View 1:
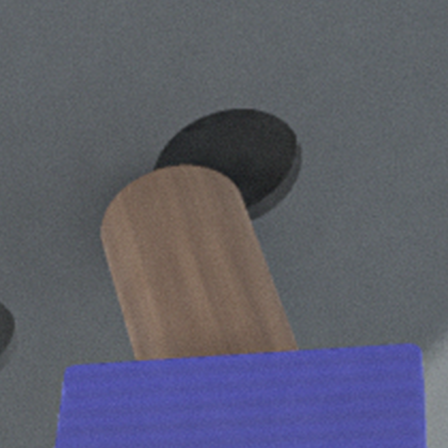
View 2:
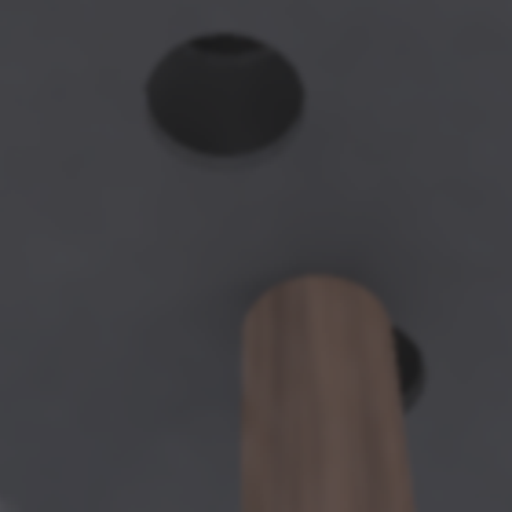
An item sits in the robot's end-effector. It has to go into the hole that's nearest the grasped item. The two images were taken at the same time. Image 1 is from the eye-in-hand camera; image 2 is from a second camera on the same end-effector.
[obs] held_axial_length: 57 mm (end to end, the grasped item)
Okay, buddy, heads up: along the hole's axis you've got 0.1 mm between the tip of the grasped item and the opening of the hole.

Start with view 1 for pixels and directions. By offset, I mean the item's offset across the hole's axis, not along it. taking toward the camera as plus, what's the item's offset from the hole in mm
-2.6 mm
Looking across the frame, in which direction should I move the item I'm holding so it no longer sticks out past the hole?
To the right.
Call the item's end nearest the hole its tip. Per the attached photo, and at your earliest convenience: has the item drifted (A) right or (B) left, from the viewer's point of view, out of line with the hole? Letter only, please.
B
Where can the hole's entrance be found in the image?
(227, 171)
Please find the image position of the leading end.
(170, 215)
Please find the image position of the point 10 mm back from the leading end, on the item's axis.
(195, 289)
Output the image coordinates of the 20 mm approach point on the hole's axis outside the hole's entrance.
(284, 324)
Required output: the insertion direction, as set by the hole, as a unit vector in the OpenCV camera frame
[-0.21, -0.73, 0.65]
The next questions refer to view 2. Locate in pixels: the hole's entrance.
(350, 376)
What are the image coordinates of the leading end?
(316, 325)
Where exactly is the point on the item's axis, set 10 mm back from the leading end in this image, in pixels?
(322, 427)
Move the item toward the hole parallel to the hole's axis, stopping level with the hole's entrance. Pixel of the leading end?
(316, 324)
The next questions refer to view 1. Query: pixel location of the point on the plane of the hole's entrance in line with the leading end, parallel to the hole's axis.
(170, 214)
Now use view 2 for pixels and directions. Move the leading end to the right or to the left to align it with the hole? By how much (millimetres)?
2.7 mm right
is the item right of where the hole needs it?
no
